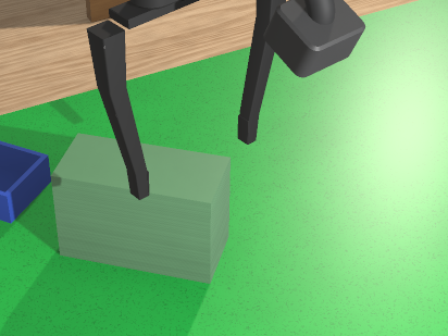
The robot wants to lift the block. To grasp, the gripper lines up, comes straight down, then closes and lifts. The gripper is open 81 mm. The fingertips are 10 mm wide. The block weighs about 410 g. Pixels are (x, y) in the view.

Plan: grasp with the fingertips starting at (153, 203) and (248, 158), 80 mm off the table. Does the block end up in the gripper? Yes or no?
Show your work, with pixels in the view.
Way in: clear.
Between the pads: nothing. They close 7 mm short of it.
Answer: No
